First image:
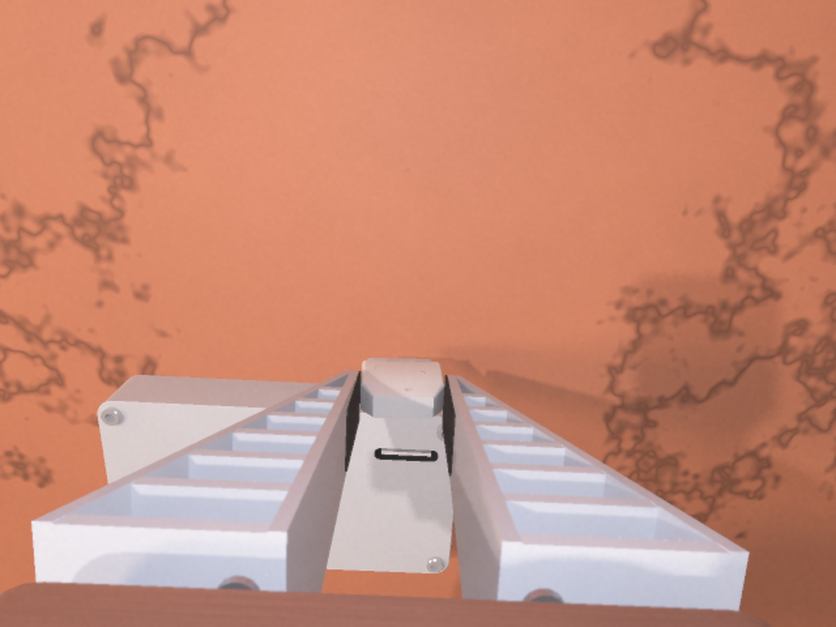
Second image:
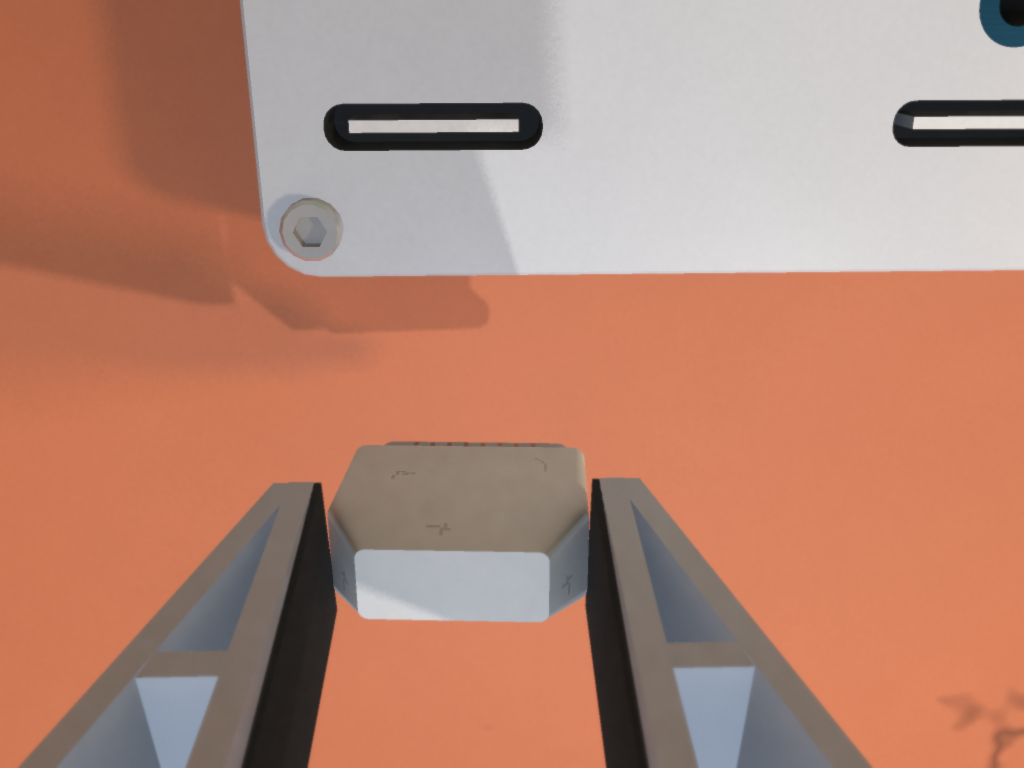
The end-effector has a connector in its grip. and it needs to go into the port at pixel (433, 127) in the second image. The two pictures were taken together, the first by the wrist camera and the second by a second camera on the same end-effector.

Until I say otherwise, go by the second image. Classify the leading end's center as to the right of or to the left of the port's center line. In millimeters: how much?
Right, 8.5 mm
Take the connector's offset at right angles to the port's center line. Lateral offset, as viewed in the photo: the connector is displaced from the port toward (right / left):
Right
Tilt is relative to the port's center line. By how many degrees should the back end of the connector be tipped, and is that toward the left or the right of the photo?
4°, toward the right.
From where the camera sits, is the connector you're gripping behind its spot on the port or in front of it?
Behind
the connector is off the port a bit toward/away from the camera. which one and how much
away, 36.0 mm
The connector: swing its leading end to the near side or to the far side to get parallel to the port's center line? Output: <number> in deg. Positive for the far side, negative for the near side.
-1
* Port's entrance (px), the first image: (406, 455)
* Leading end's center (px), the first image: (399, 363)
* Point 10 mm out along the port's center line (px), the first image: (405, 472)
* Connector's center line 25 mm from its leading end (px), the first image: (402, 403)
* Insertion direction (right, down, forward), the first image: [0.00, -0.34, 0.94]
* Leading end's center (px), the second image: (475, 458)
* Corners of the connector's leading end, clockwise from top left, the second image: (379, 440), (571, 442), (570, 475), (381, 473)
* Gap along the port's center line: 3.1 mm
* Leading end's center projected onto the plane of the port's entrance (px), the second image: (475, 446)
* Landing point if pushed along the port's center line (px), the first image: (400, 359)
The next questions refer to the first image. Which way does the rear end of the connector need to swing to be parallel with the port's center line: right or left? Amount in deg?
Left, 4 deg
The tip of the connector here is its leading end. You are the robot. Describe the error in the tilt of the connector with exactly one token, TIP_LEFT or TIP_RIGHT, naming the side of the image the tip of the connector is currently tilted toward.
TIP_LEFT
